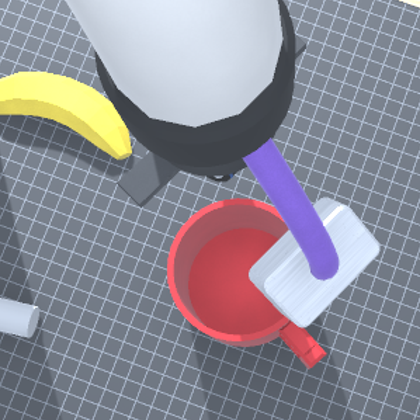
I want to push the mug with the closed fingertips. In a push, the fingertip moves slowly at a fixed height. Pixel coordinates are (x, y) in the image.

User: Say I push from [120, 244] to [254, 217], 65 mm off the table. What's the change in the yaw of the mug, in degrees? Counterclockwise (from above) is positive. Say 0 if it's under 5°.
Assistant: -38
